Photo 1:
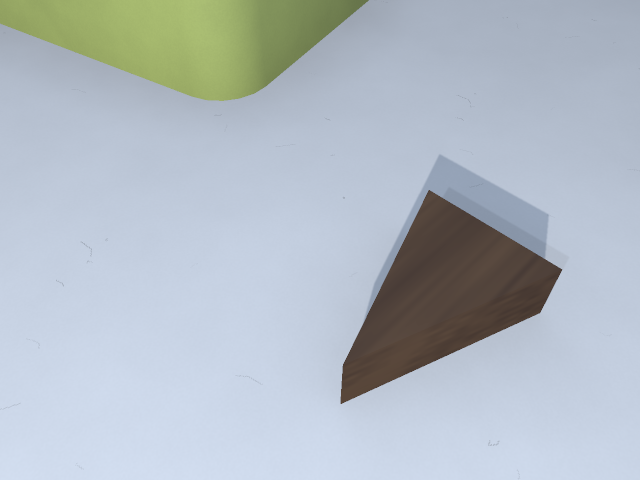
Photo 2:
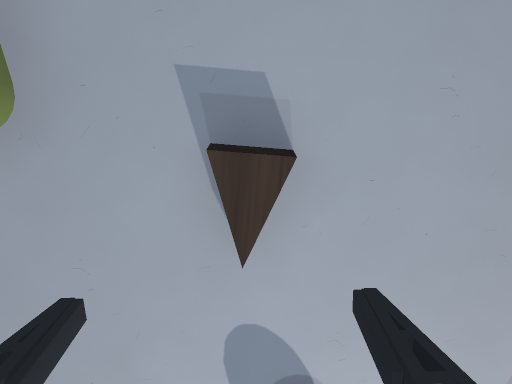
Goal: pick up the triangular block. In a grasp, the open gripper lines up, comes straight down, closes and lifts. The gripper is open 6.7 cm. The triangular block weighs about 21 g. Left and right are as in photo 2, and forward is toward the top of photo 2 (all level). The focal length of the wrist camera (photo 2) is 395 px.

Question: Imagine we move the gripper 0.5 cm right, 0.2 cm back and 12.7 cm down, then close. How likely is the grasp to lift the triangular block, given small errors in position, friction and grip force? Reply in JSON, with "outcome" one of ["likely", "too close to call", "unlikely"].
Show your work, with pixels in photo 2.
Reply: Open fingertips: [186, 184] and [305, 180]
Their height above the table: 1.1 cm
Way in: clear.
The fingers overlap it by 1.0 cm from their tips.
Width at the pads: 3.6 cm
Once gripped, the pads press on it about 20° from head-on.
Weight: about 21 g
Center of mass: [248, 188], 0.4 cm horizontally from the middle of where it's gripped
The pads can hold that.
Answer: {"outcome": "likely"}

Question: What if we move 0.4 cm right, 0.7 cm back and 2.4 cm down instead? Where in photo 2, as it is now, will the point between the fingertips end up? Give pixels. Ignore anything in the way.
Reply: [238, 281]

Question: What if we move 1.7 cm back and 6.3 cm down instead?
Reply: [232, 256]
